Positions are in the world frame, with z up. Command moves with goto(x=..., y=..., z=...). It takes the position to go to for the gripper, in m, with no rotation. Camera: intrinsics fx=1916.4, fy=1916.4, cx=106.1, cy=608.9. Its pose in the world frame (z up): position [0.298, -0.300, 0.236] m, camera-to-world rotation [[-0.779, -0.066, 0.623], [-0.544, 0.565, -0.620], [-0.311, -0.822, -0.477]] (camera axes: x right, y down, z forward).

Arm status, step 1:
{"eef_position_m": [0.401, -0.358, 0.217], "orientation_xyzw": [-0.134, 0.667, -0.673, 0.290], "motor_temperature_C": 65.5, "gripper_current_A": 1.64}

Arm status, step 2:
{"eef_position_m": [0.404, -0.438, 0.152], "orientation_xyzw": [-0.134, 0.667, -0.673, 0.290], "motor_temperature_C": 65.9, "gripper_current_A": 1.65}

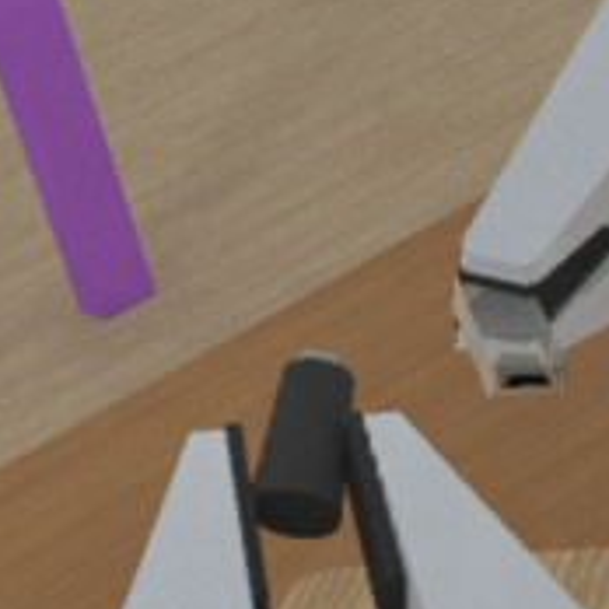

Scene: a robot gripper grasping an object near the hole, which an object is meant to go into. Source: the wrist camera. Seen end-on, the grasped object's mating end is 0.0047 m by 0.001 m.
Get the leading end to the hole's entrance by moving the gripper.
goto(x=0.388, y=-0.451, z=0.141)

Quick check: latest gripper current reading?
1.65 A

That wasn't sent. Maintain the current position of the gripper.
goto(x=0.404, y=-0.438, z=0.152)
